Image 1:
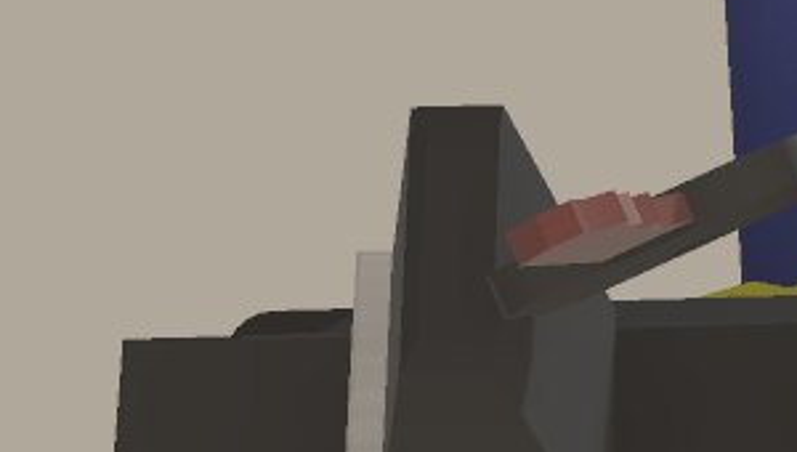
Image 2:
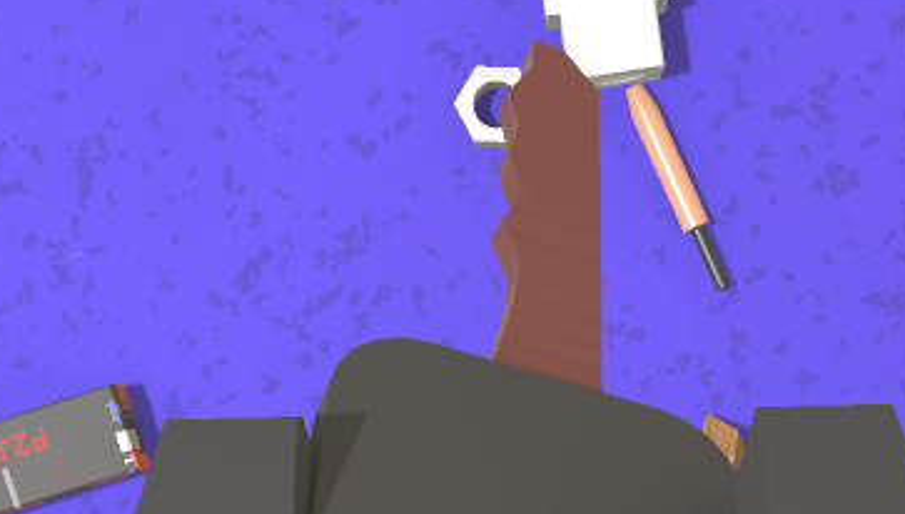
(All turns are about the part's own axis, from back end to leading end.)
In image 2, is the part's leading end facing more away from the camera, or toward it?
Away

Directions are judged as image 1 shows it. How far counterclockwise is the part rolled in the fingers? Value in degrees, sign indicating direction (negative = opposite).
23

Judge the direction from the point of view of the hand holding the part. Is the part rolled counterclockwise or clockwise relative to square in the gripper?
Clockwise
